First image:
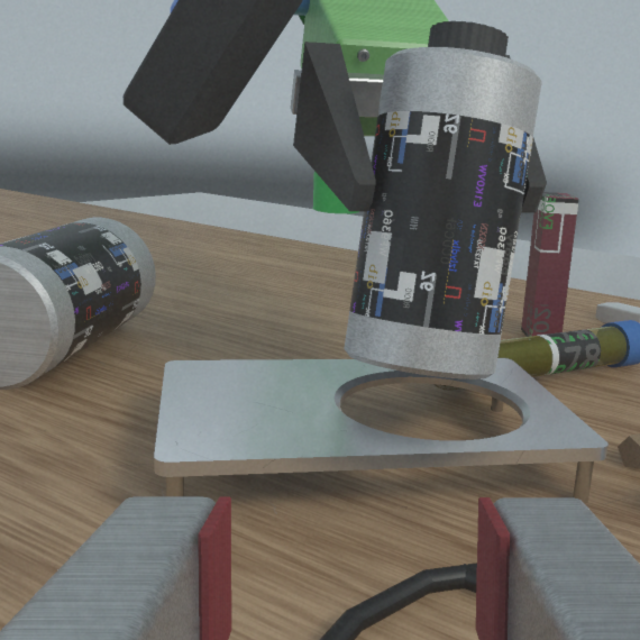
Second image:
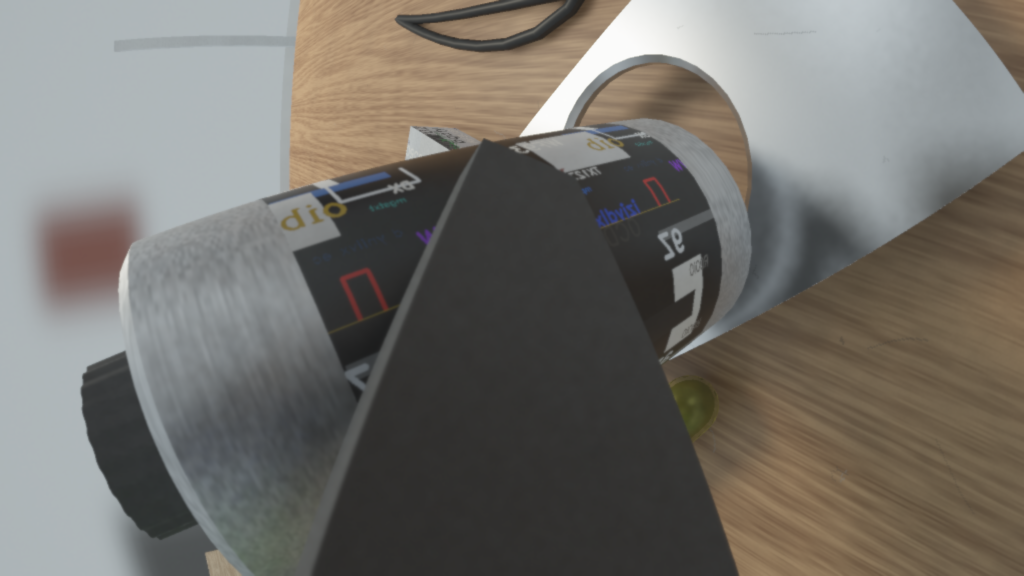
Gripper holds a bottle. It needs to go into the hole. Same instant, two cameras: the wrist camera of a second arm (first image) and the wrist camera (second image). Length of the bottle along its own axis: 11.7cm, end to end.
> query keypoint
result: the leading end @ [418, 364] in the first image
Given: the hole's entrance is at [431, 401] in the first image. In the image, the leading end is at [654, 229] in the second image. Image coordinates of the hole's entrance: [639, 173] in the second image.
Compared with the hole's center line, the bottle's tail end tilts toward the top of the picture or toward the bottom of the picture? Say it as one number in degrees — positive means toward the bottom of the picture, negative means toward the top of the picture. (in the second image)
12

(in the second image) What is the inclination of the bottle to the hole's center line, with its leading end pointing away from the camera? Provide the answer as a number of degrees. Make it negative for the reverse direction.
-1

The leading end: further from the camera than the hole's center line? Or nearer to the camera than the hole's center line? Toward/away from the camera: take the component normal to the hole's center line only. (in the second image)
nearer

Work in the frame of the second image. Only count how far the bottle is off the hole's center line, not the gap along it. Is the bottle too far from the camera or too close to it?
Too close to the camera, by 10 mm.
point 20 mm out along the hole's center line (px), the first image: [436, 345]
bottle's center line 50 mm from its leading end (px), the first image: [439, 226]
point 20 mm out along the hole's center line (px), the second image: [589, 170]
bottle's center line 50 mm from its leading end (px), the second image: [491, 298]
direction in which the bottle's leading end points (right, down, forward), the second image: [0.78, -0.33, 0.53]
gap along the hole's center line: 7 mm
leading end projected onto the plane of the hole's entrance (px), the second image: [670, 228]
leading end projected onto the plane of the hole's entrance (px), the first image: [417, 384]

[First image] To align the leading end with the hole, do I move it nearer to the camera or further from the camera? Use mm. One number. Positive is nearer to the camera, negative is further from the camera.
17
